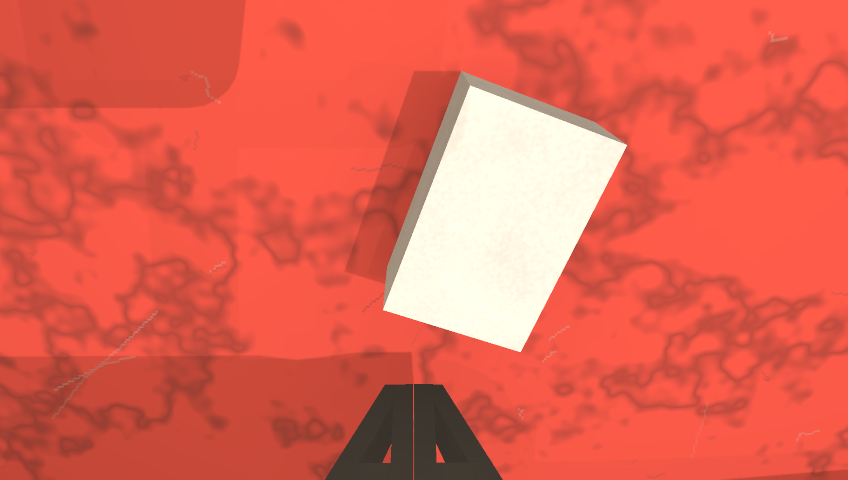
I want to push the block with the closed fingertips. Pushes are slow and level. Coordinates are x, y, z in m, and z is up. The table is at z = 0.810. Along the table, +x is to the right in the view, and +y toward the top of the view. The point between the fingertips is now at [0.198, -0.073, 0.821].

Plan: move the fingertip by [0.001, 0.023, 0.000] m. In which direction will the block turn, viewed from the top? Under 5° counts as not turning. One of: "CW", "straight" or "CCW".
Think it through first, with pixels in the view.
The push goes from [413, 400] to [418, 289].
In the view, it goes mostly up.
The center of mass is at [491, 213]. Projected to the push's height, it's at [493, 221].
The push's line passes left of the center of mass.
Pushing up, left of the center of mass, turns it clockwise.
Answer: CW
